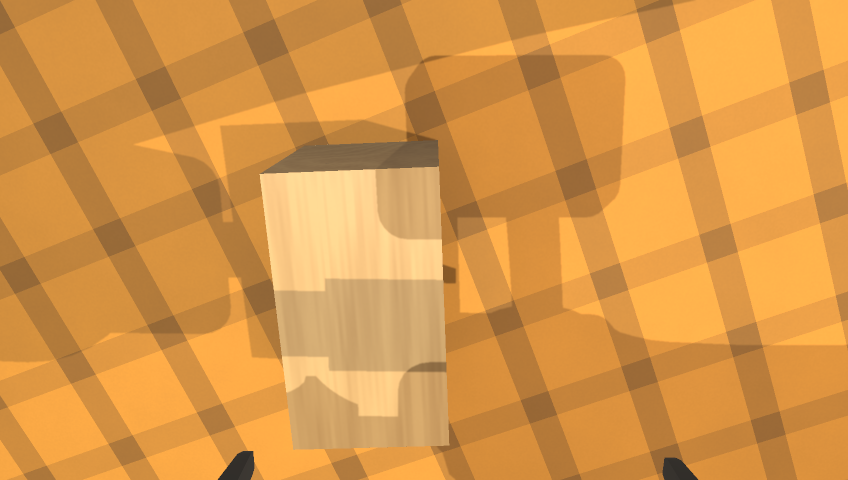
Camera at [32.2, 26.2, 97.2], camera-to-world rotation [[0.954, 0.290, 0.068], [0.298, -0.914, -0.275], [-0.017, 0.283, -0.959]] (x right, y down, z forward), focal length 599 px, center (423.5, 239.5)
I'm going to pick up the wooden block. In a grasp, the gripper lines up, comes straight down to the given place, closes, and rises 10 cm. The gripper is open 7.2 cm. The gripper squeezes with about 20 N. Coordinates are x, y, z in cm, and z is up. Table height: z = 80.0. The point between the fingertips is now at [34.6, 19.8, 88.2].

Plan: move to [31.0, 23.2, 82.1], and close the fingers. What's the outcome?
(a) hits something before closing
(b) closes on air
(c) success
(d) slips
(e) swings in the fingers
c

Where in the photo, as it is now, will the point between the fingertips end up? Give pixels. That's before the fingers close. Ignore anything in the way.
[357, 163]

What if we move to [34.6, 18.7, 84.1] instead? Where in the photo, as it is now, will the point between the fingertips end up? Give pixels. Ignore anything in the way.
[436, 393]
